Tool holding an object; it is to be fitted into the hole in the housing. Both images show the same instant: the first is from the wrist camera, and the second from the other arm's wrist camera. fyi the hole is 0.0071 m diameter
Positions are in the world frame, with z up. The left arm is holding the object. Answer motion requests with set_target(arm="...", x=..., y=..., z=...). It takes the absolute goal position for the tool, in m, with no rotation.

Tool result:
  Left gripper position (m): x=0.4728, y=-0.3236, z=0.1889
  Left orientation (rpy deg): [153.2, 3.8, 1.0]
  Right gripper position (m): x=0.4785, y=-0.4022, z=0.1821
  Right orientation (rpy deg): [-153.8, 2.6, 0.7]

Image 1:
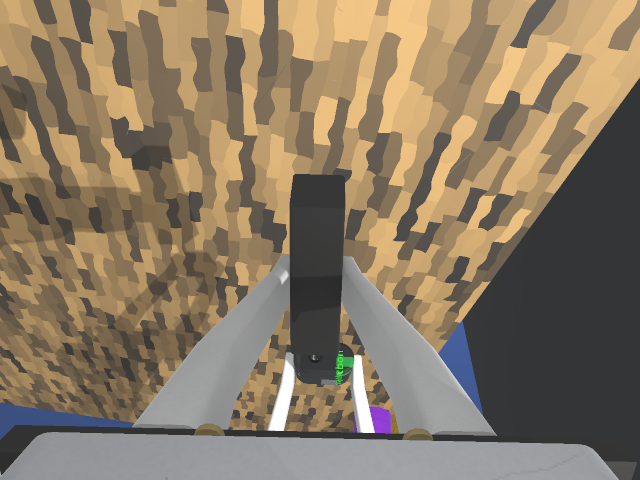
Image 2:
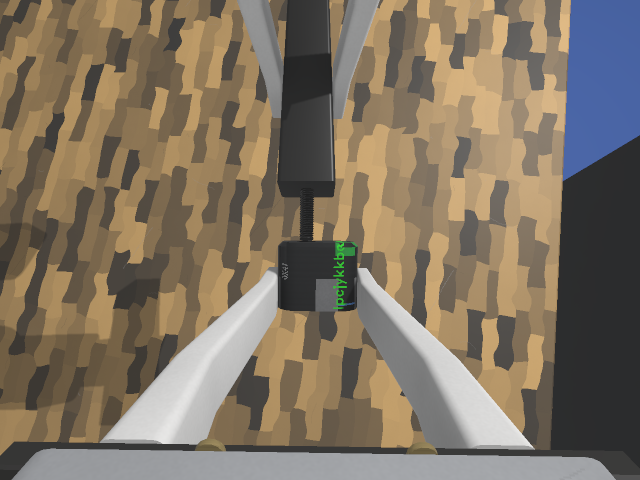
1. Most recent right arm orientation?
[-153.8, 2.6, 0.7]
